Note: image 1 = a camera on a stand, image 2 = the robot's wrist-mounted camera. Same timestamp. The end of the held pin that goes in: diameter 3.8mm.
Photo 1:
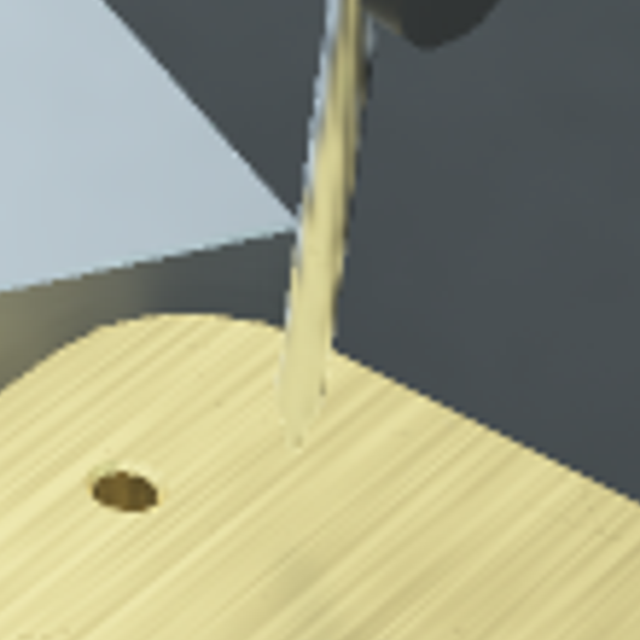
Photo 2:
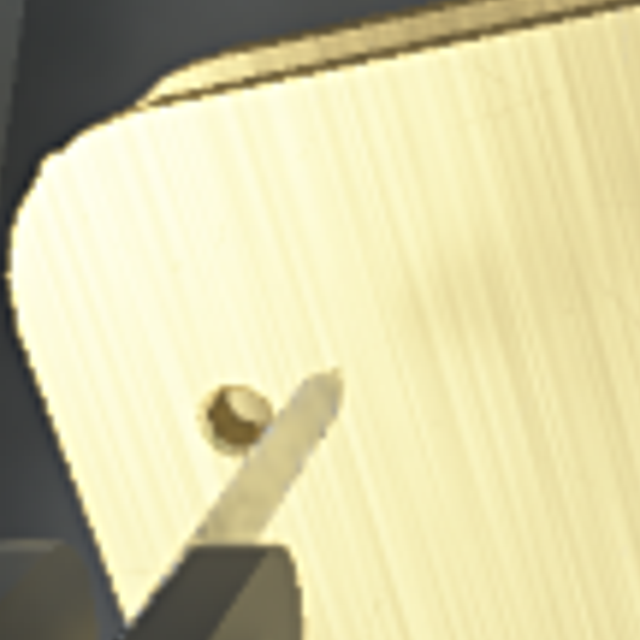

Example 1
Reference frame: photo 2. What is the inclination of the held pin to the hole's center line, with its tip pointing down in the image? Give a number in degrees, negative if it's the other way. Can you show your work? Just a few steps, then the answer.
Tip at [337, 371]
30 mm back along its center line: [229, 531]
If it were straight, that would be at [231, 529]
The difference has a component of 1.4 px down in the image
At about 14.0 px/mm, that's 1.4 / 14.0 = 0.1 mm
Its back end leans asin(0.1 / 30) = 0° that way
=> 0
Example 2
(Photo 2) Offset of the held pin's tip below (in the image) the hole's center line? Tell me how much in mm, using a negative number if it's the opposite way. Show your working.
Tip at [337, 371], hole at [237, 421]
Gap along the axis ≈ 7.0 mm
Pushed straight in, it lands at [357, 341]
Its miss has a component of 80.6 px up in the image
Scale that way ≈ 11.29 px/mm
Offset = 80.6 / 11.29 = 7.1 mm
=> -7.1
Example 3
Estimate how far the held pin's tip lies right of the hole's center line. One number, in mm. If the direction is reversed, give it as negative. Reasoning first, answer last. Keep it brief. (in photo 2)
Tip at [337, 371], hole at [237, 421]
Gap along the axis ≈ 7.0 mm
Pushed straight in, it lands at [357, 341]
Its miss has a component of 127.8 px right
Scale that way ≈ 11.99 px/mm
Offset = 127.8 / 11.99 = 10.7 mm
=> 10.7
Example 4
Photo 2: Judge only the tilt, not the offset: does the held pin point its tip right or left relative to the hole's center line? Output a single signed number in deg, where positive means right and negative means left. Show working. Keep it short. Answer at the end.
Tip at [337, 371]
30 mm back along its center line: [229, 531]
If it were straight, that would be at [231, 529]
The difference has a component of 2.1 px left
At about 15.25 px/mm, that's 2.1 / 15.25 = 0.1 mm
Its back end leans asin(0.1 / 30) = 0° that way
=> 0
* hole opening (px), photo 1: [126, 485]
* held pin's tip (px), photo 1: [291, 455]
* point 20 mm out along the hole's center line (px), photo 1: [150, 288]
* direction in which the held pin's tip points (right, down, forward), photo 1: [0.00, 0.82, 0.57]
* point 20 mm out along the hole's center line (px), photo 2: [162, 521]
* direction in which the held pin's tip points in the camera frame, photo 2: [0.01, -0.34, 0.94]
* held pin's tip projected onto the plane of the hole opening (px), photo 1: [281, 523]
